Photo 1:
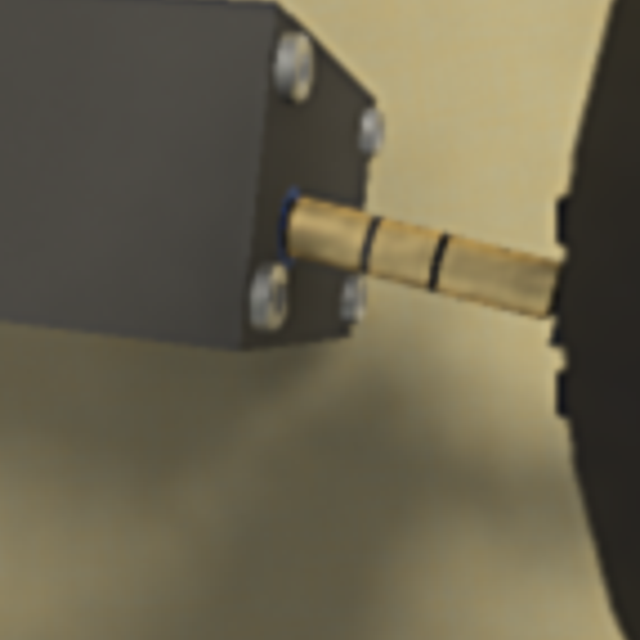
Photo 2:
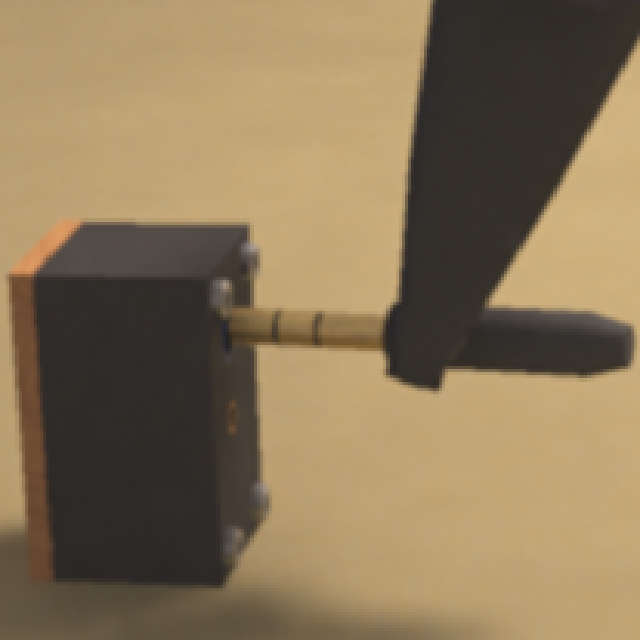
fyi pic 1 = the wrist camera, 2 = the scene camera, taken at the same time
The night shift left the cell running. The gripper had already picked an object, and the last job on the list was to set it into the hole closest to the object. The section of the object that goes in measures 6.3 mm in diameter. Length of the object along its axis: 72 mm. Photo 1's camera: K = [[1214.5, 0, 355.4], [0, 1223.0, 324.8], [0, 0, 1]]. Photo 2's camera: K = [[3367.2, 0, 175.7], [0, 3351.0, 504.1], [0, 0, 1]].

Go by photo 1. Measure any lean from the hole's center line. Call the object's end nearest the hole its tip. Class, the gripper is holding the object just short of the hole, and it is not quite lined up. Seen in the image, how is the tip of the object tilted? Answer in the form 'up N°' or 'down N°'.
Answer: up 8°
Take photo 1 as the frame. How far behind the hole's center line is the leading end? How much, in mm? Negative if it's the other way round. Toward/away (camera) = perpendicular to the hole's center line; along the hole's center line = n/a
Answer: -2.3
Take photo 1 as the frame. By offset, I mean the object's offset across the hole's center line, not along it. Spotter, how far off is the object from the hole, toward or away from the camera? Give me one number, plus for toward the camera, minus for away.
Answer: +2.3 mm
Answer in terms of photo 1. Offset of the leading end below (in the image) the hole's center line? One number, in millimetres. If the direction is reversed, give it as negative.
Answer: -0.4
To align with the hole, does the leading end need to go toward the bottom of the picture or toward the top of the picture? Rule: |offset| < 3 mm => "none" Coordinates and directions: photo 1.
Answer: none
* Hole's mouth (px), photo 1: (290, 228)
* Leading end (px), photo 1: (289, 224)
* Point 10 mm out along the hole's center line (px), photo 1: (379, 237)
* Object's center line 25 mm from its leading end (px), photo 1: (514, 281)
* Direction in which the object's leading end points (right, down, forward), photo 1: [-0.95, -0.25, 0.19]
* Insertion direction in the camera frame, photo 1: [-0.98, -0.12, 0.19]
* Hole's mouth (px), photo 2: (228, 337)
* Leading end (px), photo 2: (230, 324)
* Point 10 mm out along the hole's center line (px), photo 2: (283, 339)
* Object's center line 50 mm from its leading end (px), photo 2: (505, 340)
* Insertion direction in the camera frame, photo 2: [-0.97, -0.03, 0.24]
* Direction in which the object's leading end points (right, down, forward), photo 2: [-0.93, -0.07, 0.36]
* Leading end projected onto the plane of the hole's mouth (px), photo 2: (227, 324)
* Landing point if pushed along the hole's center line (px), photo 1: (285, 224)
